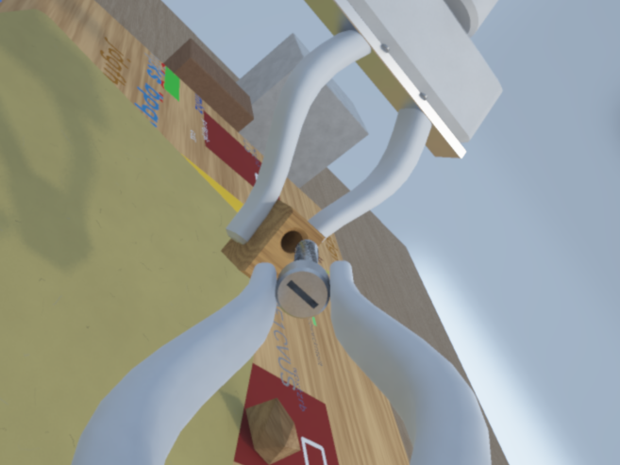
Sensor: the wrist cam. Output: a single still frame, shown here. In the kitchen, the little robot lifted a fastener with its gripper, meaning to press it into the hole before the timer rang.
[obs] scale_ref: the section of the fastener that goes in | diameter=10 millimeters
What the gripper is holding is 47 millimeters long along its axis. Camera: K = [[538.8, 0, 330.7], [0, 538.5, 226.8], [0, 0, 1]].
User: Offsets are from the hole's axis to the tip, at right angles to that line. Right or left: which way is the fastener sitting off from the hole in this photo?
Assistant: left
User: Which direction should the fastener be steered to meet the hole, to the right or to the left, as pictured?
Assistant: It should be steered to the right.
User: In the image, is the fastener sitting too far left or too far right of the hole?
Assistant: Left
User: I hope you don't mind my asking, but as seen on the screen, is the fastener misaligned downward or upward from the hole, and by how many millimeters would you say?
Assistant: Upward, 1.9 mm
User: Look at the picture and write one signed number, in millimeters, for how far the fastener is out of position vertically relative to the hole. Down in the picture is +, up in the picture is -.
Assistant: -1.9 mm
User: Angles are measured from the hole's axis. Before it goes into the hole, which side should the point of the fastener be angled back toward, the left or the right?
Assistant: It should be angled back toward the left.
